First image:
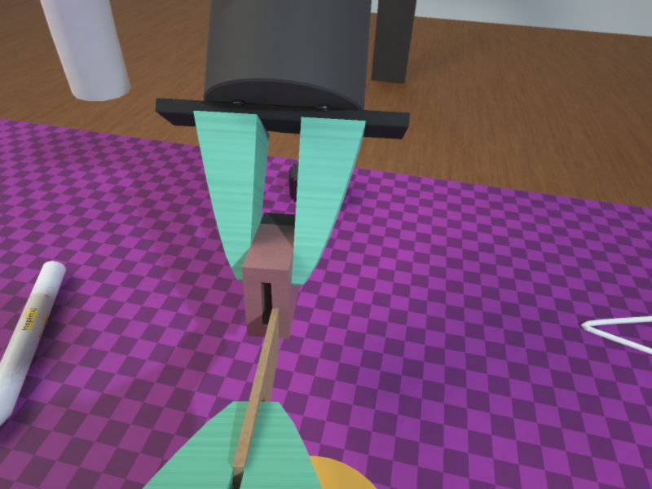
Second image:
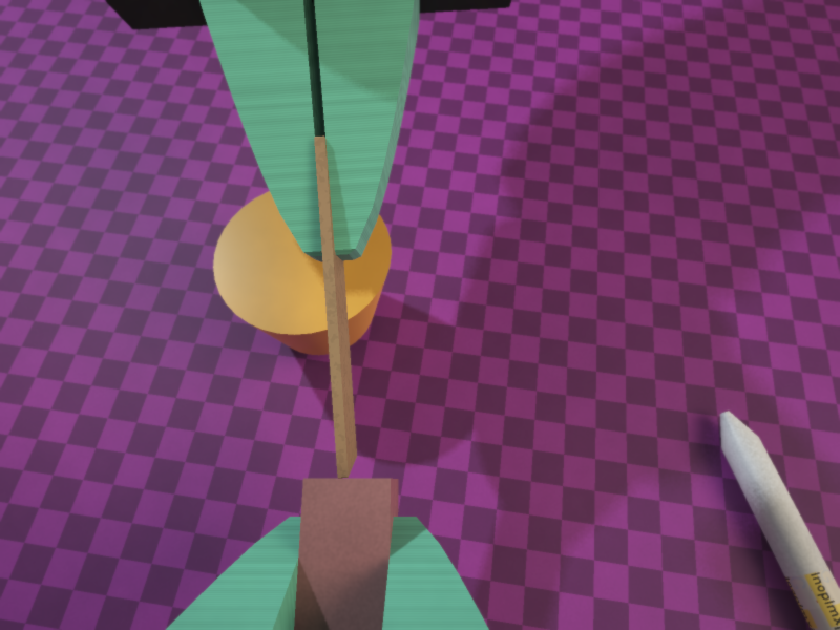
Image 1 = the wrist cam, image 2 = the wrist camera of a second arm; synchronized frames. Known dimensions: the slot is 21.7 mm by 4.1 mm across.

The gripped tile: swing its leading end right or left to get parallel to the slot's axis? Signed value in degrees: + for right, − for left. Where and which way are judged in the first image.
+0.4

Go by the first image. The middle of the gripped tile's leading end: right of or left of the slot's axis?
right

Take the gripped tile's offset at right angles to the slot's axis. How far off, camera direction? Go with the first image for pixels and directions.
10 mm too far from the camera.

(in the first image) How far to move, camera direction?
10 mm toward the camera.

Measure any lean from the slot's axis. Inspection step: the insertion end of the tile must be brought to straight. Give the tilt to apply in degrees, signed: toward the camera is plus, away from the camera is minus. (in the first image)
16.6°

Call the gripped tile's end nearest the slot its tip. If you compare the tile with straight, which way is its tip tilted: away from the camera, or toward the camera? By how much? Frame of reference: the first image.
Away from the camera, 16.6 degrees
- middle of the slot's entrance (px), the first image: [266, 305]
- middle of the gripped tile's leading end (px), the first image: [275, 331]
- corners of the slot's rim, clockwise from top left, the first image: [260, 282], [270, 283], [272, 325], [262, 325]
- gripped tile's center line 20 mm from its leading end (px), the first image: [269, 357]
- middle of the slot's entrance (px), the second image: [357, 478]
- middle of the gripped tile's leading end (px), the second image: [348, 466]
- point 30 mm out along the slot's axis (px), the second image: [361, 351]
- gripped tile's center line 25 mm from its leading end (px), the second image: [341, 367]
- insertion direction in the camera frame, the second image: [0.00, 0.96, -0.29]
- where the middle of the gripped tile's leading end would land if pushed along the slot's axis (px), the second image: [347, 478]
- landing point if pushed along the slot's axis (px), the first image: [276, 326]

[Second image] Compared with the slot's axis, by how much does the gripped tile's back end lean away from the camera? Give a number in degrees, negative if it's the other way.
-15.5

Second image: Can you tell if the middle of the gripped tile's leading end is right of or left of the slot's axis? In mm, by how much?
2 mm left

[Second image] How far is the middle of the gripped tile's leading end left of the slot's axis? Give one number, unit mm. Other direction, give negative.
+2
